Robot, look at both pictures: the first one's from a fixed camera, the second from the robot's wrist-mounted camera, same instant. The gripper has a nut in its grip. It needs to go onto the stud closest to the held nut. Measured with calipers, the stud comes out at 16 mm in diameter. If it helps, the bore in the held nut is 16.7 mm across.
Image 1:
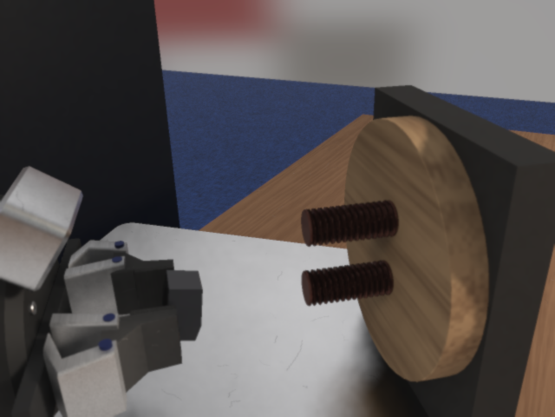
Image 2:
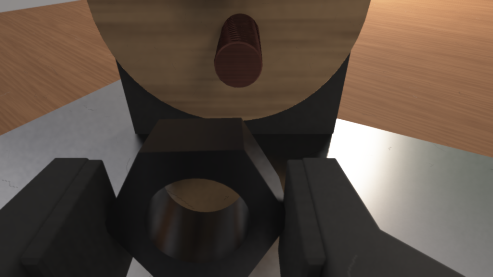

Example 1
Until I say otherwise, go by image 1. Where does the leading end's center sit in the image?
(197, 305)

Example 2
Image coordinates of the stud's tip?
(305, 288)

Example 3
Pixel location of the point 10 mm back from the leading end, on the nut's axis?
(173, 305)

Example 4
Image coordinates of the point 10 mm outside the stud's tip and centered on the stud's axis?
(282, 291)

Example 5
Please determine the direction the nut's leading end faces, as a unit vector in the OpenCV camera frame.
[0.95, 0.06, 0.30]

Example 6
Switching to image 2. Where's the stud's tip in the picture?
(238, 66)

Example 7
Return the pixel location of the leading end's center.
(204, 178)

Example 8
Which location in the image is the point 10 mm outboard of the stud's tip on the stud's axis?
(237, 79)

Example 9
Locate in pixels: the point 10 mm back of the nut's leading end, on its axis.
(200, 209)

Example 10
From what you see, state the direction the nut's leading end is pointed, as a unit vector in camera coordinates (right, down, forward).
[-0.05, -0.41, 0.91]

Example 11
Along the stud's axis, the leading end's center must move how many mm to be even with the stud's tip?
46.3 mm

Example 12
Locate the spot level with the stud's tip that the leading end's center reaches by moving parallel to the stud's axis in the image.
(221, 80)

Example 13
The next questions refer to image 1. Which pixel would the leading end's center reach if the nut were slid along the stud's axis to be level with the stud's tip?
(302, 290)

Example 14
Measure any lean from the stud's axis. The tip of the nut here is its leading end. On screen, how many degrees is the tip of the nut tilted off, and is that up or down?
8°, down

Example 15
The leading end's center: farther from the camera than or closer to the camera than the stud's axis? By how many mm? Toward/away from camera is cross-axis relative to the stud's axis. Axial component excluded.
7.5 mm farther

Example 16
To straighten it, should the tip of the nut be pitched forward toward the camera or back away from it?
The tip should be pitched forward toward the camera.

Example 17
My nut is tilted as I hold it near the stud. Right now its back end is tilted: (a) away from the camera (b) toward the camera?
b

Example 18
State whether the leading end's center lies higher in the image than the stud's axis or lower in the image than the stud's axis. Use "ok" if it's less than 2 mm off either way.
ok

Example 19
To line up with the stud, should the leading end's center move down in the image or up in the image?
up

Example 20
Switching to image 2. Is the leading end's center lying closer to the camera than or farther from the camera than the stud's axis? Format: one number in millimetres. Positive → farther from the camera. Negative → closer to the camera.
5.7
